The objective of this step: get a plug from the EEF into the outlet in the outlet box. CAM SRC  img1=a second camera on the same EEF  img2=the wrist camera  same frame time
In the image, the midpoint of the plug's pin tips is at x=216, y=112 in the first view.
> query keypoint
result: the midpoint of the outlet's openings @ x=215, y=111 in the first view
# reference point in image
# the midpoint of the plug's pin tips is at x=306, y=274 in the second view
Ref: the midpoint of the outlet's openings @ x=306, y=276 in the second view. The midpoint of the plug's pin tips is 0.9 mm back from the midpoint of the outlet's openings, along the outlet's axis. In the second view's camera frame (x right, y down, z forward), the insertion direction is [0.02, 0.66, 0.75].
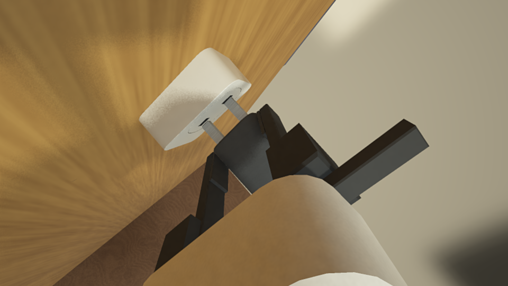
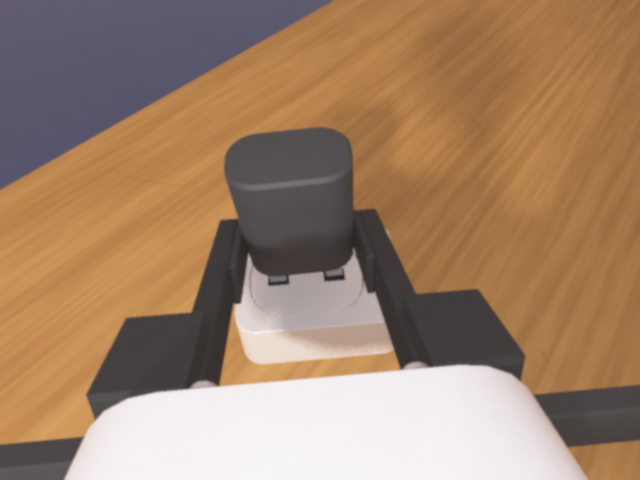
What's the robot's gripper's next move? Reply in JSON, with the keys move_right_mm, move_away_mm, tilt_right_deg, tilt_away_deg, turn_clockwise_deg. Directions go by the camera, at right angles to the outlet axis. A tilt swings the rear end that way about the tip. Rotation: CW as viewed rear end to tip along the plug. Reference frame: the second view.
{"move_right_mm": 0.0, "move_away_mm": -0.4, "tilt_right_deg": 3, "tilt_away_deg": 4, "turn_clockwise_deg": 0}
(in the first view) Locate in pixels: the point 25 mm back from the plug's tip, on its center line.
x=241, y=139
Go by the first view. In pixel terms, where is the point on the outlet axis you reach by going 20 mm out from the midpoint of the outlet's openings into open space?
x=235, y=133
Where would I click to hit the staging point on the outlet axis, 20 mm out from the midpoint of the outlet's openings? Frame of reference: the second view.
x=304, y=243
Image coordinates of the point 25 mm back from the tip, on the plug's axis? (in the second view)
x=300, y=235
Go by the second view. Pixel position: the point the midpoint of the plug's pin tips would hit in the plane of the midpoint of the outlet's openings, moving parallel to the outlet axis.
x=306, y=276
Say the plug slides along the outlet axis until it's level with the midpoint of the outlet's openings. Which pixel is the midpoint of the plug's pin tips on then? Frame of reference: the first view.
x=215, y=111
